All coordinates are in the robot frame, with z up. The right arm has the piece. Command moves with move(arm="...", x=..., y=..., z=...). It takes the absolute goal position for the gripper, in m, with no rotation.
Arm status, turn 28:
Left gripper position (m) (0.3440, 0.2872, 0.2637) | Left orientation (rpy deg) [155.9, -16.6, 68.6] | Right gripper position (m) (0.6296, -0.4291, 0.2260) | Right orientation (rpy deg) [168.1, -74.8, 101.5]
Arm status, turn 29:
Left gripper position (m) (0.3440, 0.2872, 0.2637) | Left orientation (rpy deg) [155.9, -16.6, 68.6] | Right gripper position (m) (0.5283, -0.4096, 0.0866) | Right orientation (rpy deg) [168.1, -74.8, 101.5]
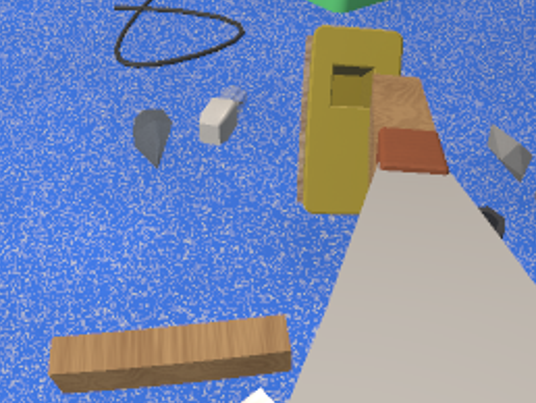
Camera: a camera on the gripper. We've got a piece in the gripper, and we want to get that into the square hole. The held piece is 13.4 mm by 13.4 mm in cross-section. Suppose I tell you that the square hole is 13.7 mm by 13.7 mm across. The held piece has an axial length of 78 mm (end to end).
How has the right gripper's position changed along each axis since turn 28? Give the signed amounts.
(-0.1013, 0.0195, -0.1394)
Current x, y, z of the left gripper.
(0.3440, 0.2872, 0.2637)
